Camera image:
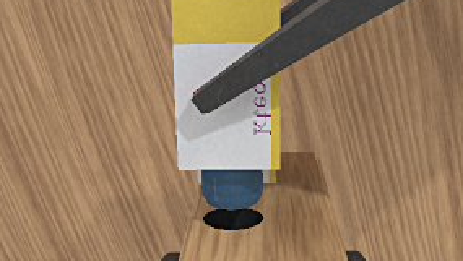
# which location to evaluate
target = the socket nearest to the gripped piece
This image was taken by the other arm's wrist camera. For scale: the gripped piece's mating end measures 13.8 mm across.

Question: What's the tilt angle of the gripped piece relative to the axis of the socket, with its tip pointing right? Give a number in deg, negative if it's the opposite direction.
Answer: 0.0
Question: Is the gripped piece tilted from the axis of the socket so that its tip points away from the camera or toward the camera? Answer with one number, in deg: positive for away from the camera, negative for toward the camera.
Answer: 0.0
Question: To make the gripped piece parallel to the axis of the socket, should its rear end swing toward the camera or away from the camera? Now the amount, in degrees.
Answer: 0.0 degrees
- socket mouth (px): [233, 218]
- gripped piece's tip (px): [232, 199]
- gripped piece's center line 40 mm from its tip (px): [228, 23]
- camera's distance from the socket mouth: 15.1 cm
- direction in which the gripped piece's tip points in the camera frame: [0.01, 0.94, 0.35]
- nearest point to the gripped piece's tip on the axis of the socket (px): [232, 196]
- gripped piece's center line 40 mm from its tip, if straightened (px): [228, 23]
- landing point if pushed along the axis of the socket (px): [233, 221]
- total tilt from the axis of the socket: 0.0 degrees
